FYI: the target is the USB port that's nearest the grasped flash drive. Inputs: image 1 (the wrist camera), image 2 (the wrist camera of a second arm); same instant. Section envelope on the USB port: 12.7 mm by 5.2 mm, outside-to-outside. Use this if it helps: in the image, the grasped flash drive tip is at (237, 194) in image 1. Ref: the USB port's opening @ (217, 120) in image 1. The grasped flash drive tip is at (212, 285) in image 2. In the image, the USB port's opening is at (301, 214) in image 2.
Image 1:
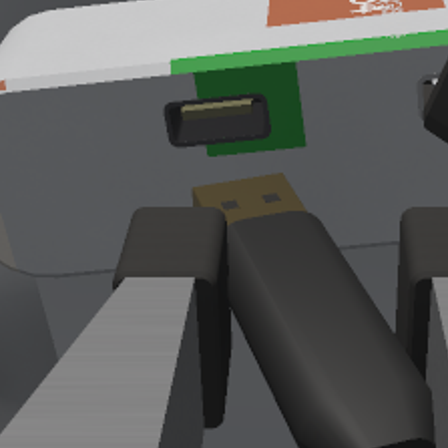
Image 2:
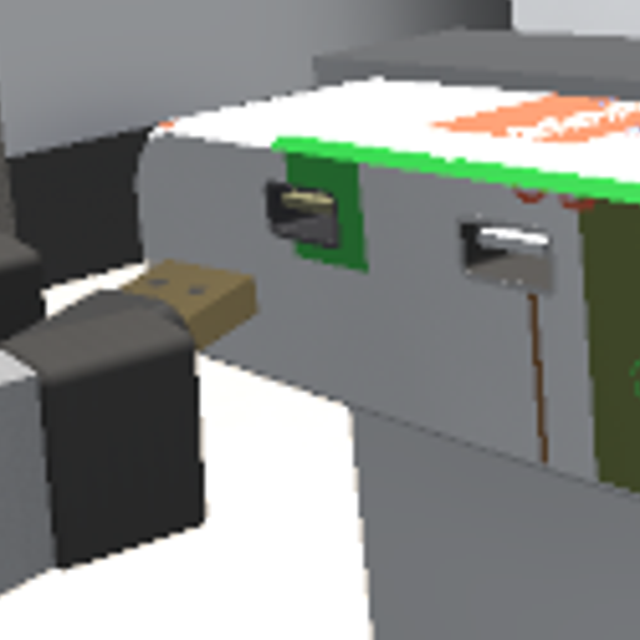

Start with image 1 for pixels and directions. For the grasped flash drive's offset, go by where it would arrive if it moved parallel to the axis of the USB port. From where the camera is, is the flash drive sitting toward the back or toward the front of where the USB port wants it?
back
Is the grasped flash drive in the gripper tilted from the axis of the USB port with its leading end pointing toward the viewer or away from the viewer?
toward
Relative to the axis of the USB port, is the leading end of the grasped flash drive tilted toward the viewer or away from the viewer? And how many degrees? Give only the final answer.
2 degrees toward
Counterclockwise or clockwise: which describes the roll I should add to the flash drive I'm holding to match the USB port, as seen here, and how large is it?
Counterclockwise, 6°.
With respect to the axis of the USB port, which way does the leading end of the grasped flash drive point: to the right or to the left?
left
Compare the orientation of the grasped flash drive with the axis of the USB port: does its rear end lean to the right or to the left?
right
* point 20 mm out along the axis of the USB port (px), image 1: (205, 184)
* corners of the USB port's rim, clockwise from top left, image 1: (168, 107), (261, 97), (266, 133), (174, 143)
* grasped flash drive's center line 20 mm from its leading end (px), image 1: (287, 281)
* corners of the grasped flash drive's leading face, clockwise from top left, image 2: (166, 257), (255, 274), (260, 313), (171, 295)
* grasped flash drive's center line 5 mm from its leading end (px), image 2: (183, 303)
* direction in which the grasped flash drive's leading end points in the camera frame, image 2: [0.60, -0.27, 0.75]
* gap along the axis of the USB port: 14 mm
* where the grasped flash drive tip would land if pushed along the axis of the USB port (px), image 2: (321, 256)
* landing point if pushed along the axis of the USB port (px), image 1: (243, 148)
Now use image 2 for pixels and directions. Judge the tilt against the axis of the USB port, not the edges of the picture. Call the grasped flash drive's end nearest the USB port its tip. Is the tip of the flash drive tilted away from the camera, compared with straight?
Yes
